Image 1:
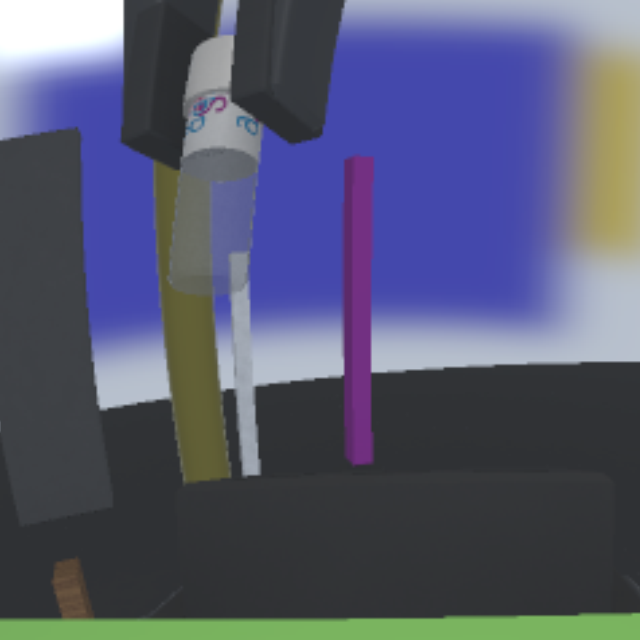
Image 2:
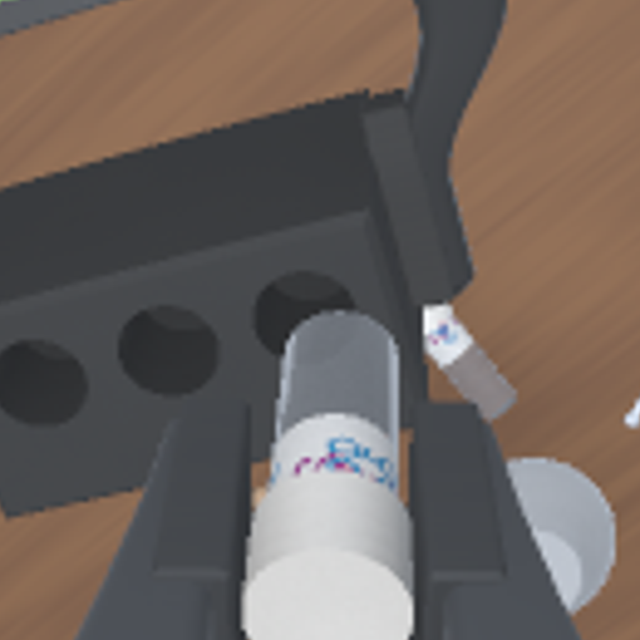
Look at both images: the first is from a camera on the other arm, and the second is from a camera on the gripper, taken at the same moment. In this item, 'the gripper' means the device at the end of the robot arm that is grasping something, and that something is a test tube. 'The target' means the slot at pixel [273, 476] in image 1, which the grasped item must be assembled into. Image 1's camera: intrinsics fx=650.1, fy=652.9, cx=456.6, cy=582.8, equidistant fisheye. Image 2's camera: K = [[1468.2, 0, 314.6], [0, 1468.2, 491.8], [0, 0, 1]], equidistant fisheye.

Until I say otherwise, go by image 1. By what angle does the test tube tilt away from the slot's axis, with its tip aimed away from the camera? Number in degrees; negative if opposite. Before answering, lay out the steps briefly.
If it were straight, the test tube would be seen about 106° from end-on
It's seen about 107° from end-on
Its back end leans 107 - 106 = 1° further from the camera, so its tip points nearer to the camera
=> -1
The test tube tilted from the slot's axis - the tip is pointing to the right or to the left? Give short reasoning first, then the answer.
Tip at (207, 285)
30 mm back along its center line: (225, 120)
If it were straight, that would be at (219, 118)
The difference has a component of 6.5 px to the right
At about 6.06 px/mm, that's 6.5 / 6.06 = 1.1 mm
Its back end leans asin(1.1 / 30) = 2° that way, so its tip points to the left
=> left
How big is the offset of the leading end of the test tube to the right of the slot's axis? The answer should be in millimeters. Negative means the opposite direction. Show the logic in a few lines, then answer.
Tip at (207, 285), slot at (273, 476)
Gap along the axis ≈ 30.1 mm
Pushed straight in, it lands at (208, 481)
Its miss has a component of 64.8 px to the left
Scale that way ≈ 6.28 px/mm
Offset = 64.8 / 6.28 = 10.3 mm
=> -10.3
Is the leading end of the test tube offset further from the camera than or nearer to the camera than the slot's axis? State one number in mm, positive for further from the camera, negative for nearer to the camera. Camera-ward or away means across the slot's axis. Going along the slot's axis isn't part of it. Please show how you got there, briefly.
Image 1: tip at (207, 285), slot at (273, 476)
Image 2: tip at (341, 355), slot at (305, 318)
Let g be the gap along the axis, d the offset away from image 1's camera, and s the offset to the right in image 1
s ≈ -10.3 mm
In image 1 it looks 30.0 mm out along the axis: 1.0 g + 0.02 d = 30.0
In image 2 it looks 3.8 mm out along the axis: 0.46 g + 0.71 d + 0.53 s = 3.8
Solving: g = 30.1 mm, d = -6.5 mm
=> -6.5
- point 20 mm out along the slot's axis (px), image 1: (271, 354)
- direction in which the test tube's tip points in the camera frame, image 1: [-0.01, 0.99, 0.16]
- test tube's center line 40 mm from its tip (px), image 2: (328, 592)
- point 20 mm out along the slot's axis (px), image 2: (299, 395)
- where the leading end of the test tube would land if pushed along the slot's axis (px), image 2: (343, 241)
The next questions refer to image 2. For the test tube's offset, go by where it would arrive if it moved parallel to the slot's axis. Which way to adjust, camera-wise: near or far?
Far.
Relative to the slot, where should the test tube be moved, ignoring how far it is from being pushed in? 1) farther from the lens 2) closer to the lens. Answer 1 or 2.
1
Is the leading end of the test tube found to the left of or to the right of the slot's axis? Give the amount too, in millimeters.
right, 4.5 mm
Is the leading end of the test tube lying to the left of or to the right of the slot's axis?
right
